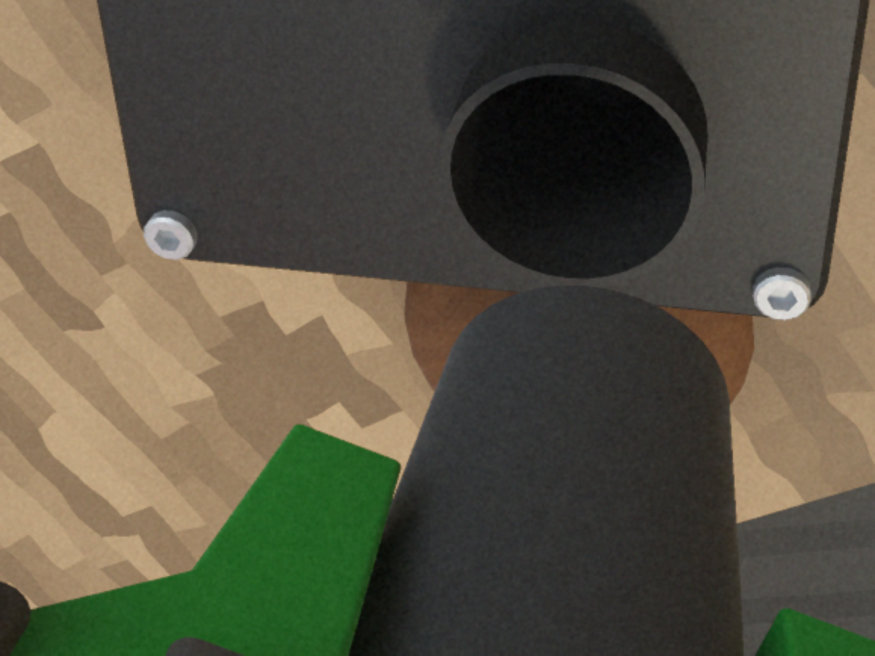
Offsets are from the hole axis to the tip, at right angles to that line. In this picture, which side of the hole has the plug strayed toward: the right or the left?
It has strayed toward the right.

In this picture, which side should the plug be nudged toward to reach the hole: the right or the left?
It should be nudged toward the left.

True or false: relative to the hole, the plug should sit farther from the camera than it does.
True

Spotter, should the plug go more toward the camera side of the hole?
No

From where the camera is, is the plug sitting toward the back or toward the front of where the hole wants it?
front
